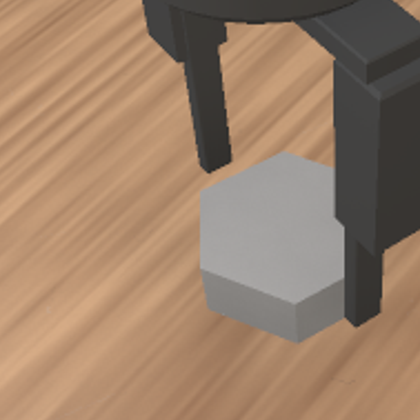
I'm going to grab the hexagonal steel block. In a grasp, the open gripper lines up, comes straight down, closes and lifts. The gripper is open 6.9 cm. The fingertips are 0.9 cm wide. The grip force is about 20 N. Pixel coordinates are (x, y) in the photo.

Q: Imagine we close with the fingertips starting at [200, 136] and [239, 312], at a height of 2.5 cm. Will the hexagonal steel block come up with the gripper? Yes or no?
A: No
